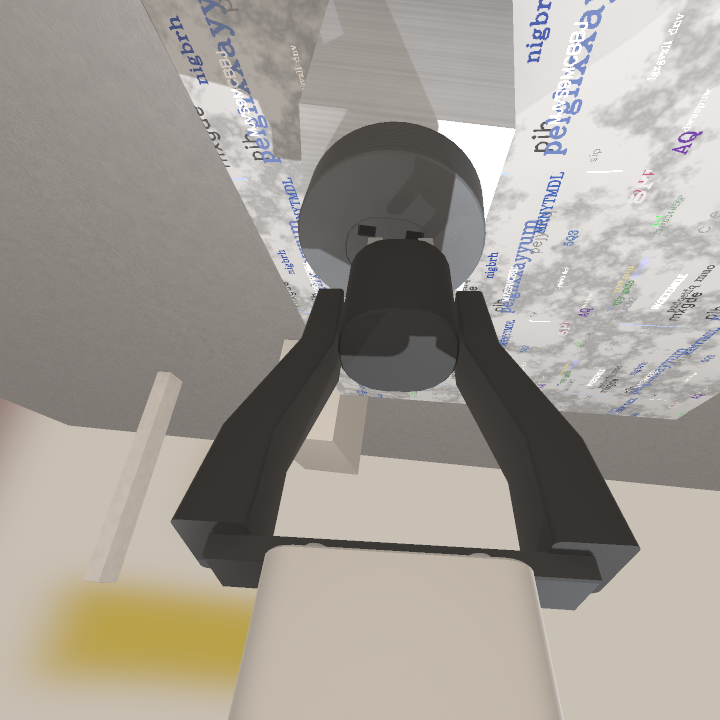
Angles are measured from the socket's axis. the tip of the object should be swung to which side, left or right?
right
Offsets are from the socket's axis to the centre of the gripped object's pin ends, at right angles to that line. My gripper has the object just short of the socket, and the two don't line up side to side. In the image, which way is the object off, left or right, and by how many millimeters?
Right, 6 mm
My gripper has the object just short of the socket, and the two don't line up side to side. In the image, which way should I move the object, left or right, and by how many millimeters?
Left, 6 mm
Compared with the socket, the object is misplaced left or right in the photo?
Right
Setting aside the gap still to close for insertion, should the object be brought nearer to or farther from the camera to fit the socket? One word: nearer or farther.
farther
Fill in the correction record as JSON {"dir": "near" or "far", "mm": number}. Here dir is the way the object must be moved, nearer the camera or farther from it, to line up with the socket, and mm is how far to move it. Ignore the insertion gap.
{"dir": "far", "mm": 2}
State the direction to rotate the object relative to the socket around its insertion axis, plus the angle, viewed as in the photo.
clockwise, 5.9°
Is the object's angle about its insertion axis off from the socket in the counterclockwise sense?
Yes.
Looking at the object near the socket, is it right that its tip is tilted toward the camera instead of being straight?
No
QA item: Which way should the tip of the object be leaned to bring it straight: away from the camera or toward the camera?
The tip should be leaned 7.9° toward the camera.
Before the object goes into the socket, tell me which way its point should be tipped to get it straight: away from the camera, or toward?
Toward
